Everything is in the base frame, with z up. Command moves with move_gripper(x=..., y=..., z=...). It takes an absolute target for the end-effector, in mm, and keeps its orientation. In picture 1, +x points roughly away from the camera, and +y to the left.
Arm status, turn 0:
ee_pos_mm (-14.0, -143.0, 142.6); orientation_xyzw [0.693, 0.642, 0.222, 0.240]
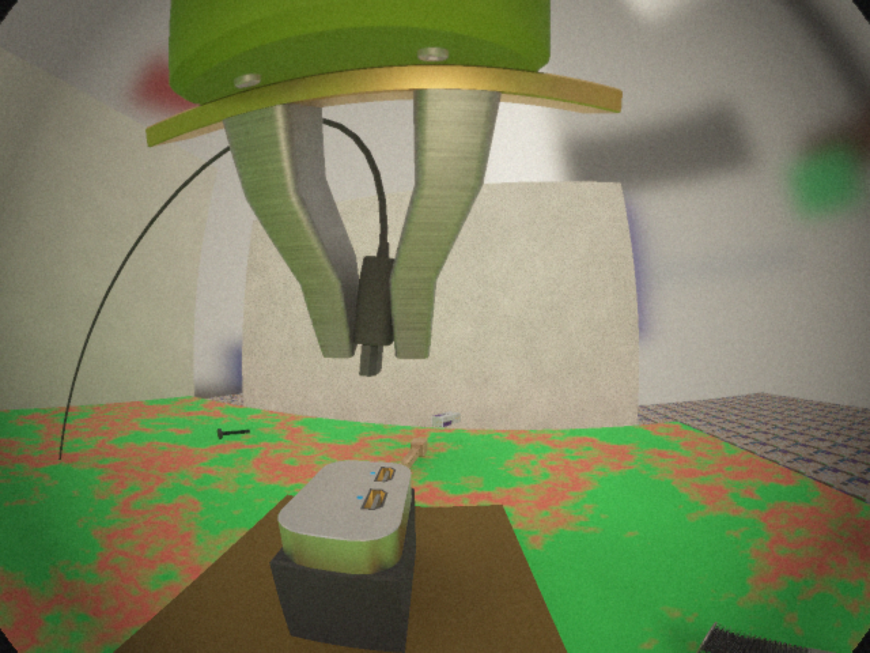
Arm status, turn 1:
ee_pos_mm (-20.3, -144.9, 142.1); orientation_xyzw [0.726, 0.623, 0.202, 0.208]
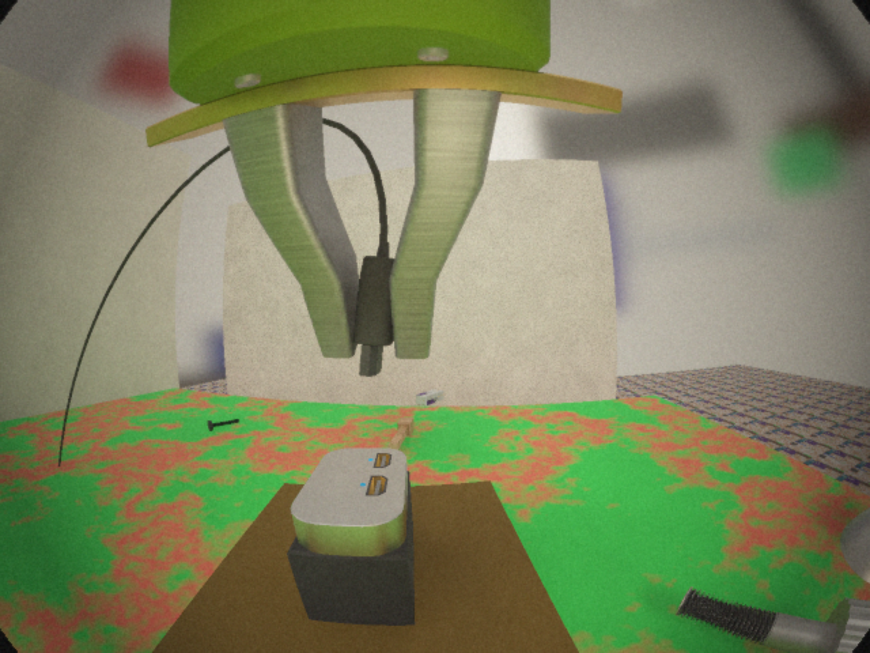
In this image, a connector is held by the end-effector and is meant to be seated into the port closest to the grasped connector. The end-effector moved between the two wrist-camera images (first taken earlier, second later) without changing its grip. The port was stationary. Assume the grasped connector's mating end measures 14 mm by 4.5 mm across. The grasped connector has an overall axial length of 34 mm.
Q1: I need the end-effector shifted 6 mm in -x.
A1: move_gripper(x=-26.3, y=-144.9, z=142.1)
